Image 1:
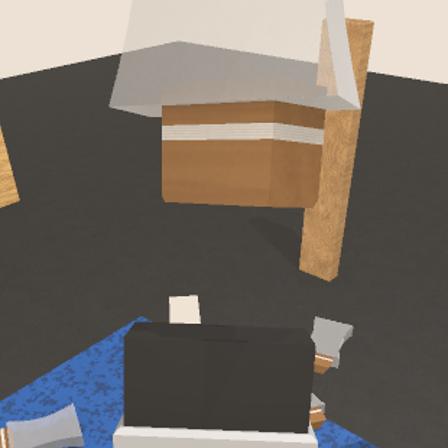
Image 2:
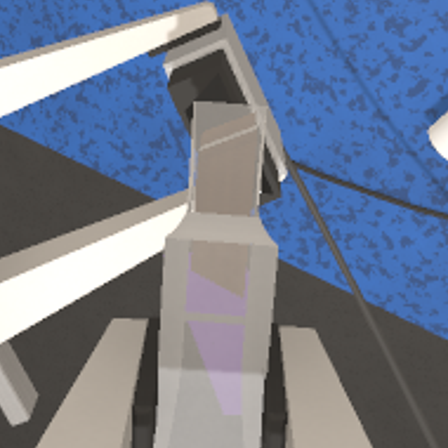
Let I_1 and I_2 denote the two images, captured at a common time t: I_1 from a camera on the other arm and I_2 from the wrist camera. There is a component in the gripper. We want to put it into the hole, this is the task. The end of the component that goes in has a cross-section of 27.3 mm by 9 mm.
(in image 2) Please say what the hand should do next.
Turn the component 28° anticlockwise, as seen from its back end. Then slide it straight in.
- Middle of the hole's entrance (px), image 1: [220, 332]
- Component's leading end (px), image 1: [226, 204]
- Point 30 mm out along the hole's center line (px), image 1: [227, 144]
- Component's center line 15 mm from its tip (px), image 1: [229, 102]
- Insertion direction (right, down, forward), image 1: [-0.04, 0.97, 0.26]
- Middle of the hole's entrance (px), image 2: [225, 143]
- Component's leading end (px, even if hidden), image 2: [224, 181]
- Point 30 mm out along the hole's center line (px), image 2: [223, 199]
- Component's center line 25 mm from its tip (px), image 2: [220, 240]
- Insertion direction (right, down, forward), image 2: [0.04, -0.26, 0.96]
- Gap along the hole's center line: 21.0 mm
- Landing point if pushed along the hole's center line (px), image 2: [225, 143]
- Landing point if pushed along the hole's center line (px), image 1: [220, 332]
